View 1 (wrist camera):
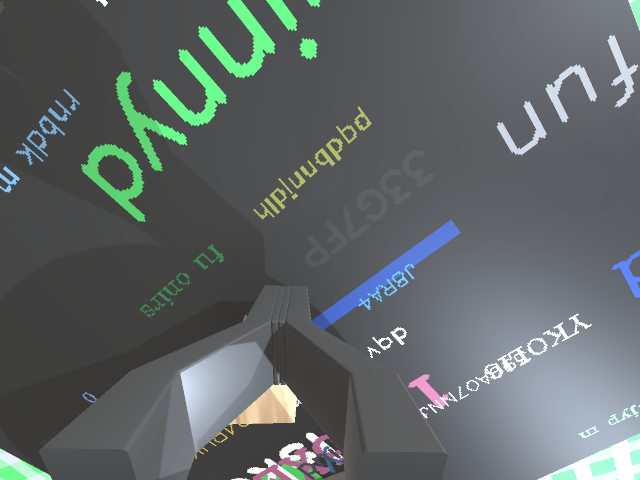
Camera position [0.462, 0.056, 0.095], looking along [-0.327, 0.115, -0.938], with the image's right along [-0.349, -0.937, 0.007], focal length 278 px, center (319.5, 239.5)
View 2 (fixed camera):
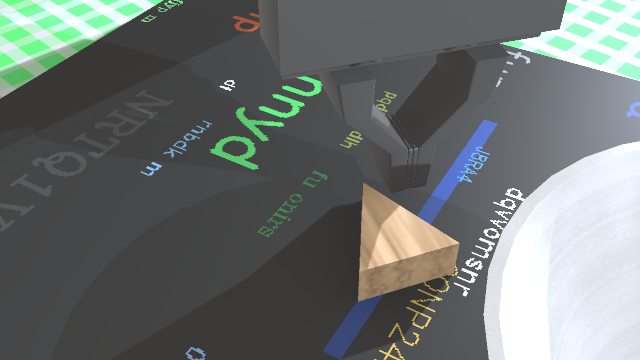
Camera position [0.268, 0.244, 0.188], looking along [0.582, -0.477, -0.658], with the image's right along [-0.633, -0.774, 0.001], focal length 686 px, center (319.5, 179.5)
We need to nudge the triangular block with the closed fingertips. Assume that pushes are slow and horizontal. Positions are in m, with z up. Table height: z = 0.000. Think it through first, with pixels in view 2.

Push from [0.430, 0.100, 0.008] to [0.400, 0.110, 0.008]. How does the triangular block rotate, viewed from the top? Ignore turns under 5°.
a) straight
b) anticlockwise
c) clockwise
Center of mass: [392, 245]
Path: [341, 163] to [372, 214]
The line of the push goes through the center of mass.
That leaves almost no lever to turn it.
Answer: a
